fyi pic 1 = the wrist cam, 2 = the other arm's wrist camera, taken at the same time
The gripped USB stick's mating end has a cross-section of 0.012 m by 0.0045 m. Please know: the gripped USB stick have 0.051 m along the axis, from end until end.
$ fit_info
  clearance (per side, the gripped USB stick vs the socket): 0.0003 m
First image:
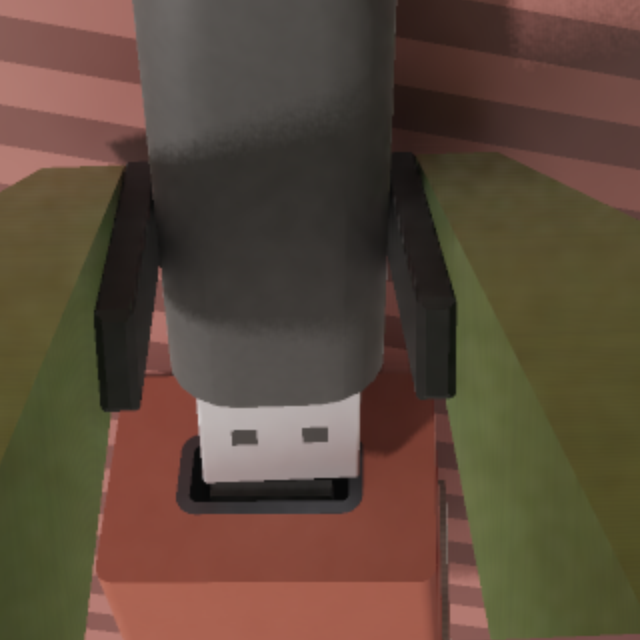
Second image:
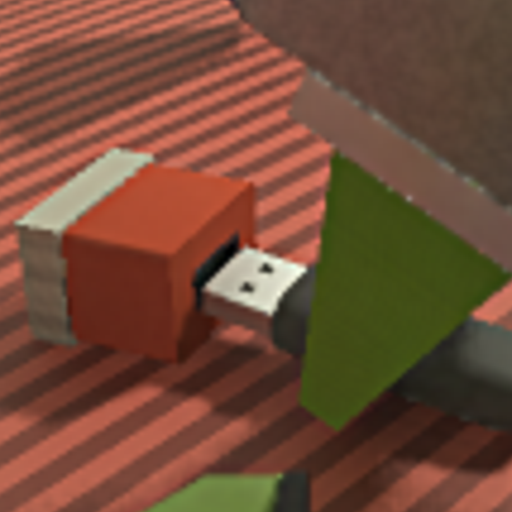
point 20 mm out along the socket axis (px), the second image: (342, 298)
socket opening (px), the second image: (217, 271)
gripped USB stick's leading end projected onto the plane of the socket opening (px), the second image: (214, 276)
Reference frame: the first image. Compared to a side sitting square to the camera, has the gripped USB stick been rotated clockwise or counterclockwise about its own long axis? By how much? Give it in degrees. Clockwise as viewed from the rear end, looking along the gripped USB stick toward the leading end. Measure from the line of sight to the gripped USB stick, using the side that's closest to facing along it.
0.0 degrees
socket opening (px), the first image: (270, 472)
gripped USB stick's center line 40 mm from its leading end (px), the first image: (267, 58)
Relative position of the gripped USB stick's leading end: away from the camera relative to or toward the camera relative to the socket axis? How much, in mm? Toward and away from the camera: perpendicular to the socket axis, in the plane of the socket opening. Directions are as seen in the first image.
0 mm
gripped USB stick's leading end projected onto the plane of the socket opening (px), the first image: (282, 468)
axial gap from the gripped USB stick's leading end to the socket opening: 2 mm
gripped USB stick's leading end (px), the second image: (224, 279)
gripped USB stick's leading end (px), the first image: (280, 457)
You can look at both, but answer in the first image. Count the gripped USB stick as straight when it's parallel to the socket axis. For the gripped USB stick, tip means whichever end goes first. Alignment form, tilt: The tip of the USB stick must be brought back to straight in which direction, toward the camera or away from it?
The tip must be brought back 3.8° away from the camera.
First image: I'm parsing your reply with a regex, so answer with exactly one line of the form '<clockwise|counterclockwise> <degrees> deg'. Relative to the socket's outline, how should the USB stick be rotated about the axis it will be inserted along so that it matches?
clockwise 5.2 deg
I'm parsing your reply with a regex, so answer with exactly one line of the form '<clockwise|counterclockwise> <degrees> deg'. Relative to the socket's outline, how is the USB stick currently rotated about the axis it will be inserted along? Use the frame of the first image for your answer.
counterclockwise 5.2 deg
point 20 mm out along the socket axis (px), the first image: (238, 321)
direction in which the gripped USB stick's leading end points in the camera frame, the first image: [0.01, 0.77, 0.64]
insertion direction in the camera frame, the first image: [0.10, 0.71, 0.70]
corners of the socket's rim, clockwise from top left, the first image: (195, 445), (350, 444), (348, 501), (188, 502)
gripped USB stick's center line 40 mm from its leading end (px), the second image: (474, 369)
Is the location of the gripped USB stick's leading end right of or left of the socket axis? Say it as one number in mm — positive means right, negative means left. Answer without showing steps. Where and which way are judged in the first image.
1
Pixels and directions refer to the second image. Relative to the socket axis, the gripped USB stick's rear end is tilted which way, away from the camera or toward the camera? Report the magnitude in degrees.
toward, 1.0 degrees
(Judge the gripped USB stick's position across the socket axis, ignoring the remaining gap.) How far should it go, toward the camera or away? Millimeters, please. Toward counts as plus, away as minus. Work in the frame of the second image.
-1 mm
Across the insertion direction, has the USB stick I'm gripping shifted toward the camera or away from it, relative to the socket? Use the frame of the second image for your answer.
It has shifted toward the camera.
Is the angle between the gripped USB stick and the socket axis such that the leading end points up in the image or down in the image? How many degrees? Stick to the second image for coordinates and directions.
up, 6.6 degrees
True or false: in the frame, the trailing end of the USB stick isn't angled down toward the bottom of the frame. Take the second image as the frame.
False
